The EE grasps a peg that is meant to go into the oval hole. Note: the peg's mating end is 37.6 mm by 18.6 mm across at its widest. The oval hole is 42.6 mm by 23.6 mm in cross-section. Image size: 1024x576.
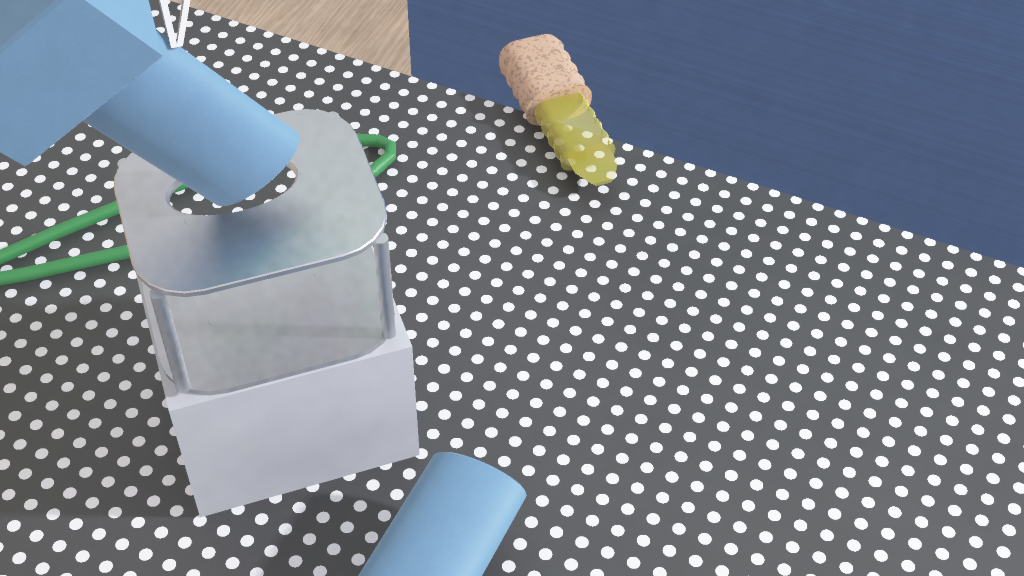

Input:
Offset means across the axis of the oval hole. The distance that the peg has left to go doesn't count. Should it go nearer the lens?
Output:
No
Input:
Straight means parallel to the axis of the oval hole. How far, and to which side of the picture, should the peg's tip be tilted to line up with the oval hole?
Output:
34.6° to the left
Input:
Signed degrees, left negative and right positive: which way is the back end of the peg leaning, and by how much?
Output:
-34.6°
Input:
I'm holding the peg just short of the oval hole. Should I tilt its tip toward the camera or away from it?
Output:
Toward the camera.
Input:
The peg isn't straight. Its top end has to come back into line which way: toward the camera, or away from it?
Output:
away
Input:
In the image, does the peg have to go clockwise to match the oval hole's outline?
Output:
No.
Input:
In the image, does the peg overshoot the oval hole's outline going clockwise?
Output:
Yes.
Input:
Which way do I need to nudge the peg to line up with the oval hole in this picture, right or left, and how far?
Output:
Left, 8.9 mm
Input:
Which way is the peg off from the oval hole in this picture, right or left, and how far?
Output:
Right, 8.9 mm
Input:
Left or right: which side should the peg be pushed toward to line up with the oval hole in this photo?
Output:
left
